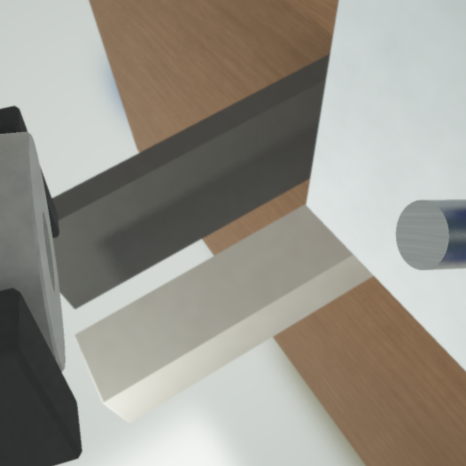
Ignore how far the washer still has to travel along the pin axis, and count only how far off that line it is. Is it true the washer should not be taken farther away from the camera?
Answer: Yes

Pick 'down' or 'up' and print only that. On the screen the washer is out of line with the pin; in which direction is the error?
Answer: down

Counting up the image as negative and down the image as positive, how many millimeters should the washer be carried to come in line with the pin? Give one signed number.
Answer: -0.9 mm

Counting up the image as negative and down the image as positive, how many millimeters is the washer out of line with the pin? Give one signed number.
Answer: +0.9 mm

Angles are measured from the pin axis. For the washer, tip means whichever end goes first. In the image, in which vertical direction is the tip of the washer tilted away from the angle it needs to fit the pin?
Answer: Up
